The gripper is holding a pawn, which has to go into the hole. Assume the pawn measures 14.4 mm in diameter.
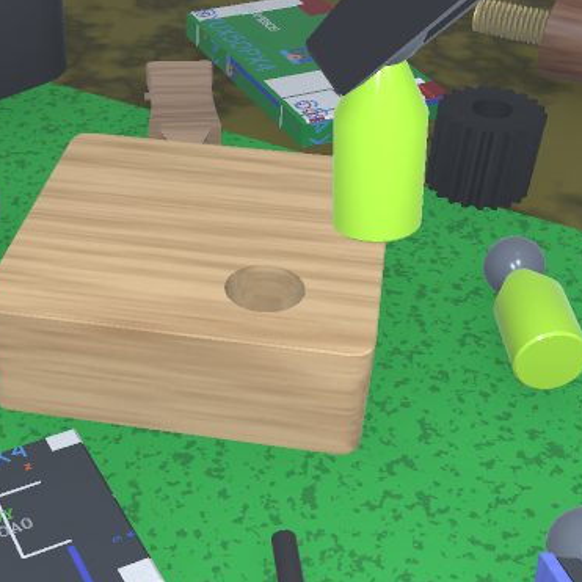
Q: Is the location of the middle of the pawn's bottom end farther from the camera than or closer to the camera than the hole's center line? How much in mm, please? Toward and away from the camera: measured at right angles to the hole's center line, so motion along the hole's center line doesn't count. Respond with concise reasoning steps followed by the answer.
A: Leading end at (376,223), hole at (264,288)
Gap along the axis ≈ 18.5 mm
Pushed straight in, it lands at (362,314)
Its miss has a component of 17.1 px closer to the camera
Scale that way ≈ 3.31 px/mm
Offset = 17.1 / 3.31 = 5.2 mm
Answer: 5.2 mm closer
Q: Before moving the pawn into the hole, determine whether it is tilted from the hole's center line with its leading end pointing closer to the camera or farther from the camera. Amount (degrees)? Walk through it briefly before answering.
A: If it were straight, the pawn would be seen about 58° from end-on
It's seen about 63° from end-on
Its back end leans 63 - 58 = 5° farther from the camera, so its leading end points closer to the camera
Answer: 5 degrees closer
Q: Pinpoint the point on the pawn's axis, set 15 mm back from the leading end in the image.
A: (379,135)
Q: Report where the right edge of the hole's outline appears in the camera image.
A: (305,291)
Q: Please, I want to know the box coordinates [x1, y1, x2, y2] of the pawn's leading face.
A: [335, 205, 417, 242]
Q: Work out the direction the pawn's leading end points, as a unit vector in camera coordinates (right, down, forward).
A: [0.07, 0.80, 0.60]
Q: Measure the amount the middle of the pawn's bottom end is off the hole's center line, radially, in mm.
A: 18.5
